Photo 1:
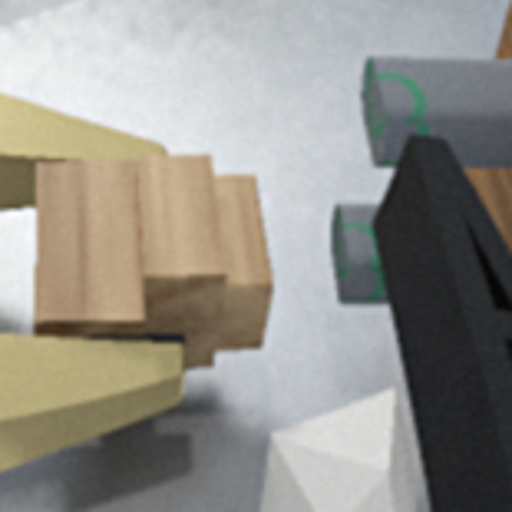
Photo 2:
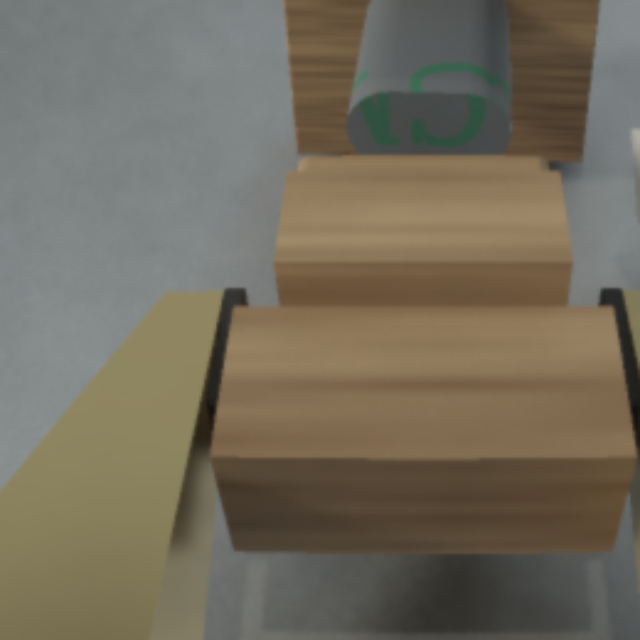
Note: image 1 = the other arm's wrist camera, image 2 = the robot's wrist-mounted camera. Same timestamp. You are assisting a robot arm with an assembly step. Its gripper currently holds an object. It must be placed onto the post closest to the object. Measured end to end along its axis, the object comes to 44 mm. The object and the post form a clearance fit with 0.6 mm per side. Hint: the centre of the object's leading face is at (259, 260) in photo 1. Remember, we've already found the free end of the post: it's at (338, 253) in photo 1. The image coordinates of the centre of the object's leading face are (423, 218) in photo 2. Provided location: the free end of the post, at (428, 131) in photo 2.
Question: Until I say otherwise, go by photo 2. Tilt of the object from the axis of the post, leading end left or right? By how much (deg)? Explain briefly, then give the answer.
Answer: Leading end at (423, 218)
30 mm back along its center line: (423, 403)
If it were straight, that would be at (408, 403)
The difference has a component of 14.5 px right
At about 9.41 px/mm, that's 14.5 / 9.41 = 1.5 mm
Its back end leans asin(1.5 / 30) = 3° that way, so its leading end points left
So: Left, 3 deg
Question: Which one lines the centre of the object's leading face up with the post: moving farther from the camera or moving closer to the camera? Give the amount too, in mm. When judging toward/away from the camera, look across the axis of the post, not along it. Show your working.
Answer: Photo 2: leading end at (423, 218), post at (428, 131)
Photo 1: leading end at (259, 260), post at (338, 253)
Let g be the gap along the axis, d the offset away from photo 2's camera, and s the offset to the right in photo 2
s ≈ 0.2 mm
In photo 2 it looks 11.0 mm out along the axis: 0.59 g + 0.81 d = 11.0
In photo 1 it looks 15.6 mm out along the axis: 0.98 g + 0.16 d - 0.12 s = 15.6
Solving: g = 15.6 mm, d = 2.2 mm
So: Closer, 2.2 mm
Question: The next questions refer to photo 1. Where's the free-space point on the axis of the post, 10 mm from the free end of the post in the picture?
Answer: (288, 253)
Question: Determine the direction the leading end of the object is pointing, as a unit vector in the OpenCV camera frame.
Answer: [1.00, -0.01, -0.02]
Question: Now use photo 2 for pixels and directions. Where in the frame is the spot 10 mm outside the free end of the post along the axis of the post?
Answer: (424, 177)
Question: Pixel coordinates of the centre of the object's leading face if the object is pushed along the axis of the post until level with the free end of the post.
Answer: (429, 143)
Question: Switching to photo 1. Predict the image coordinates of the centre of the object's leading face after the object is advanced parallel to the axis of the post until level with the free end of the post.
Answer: (337, 261)
